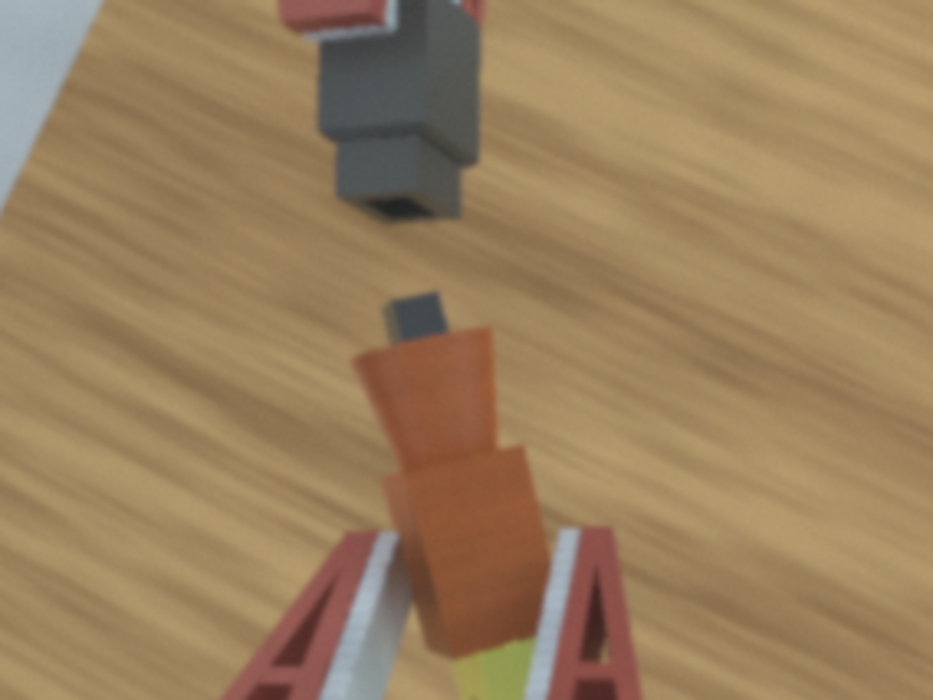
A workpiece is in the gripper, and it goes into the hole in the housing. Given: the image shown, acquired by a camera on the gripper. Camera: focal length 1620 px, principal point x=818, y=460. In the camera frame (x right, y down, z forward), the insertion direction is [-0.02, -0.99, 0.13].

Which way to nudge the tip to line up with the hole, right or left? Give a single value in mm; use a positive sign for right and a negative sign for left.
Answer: -1.2
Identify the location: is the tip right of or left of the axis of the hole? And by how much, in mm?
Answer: 1.2 mm right
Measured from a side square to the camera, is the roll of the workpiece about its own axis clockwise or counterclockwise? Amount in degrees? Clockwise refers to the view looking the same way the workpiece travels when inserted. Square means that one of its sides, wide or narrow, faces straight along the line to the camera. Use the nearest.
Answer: 11.5° clockwise
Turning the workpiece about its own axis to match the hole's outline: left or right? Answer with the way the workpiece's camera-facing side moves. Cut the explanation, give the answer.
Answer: Left
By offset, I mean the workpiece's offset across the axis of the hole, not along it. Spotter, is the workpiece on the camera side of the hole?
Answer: No
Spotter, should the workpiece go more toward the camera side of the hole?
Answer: Yes
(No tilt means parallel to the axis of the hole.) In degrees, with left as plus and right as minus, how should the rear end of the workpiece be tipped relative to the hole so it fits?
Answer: +14.8°
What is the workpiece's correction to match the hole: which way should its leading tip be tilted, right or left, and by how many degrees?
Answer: Right, 14.8 degrees
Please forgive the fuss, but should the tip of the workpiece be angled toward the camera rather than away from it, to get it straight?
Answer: No
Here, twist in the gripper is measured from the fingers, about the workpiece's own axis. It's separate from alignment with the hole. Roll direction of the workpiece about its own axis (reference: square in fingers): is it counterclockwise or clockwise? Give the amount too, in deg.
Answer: 25.2° clockwise
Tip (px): x=409, y=299
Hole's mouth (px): x=399, y=208
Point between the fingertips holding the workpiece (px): x=486, y=563
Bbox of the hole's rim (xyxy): [360, 196, 437, 219]
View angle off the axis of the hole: 73.8°
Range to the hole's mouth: 18.6 cm
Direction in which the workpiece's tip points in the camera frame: [-0.23, -0.97, -0.07]
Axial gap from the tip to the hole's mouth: 9.0 mm
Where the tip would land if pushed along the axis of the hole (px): x=410, y=221
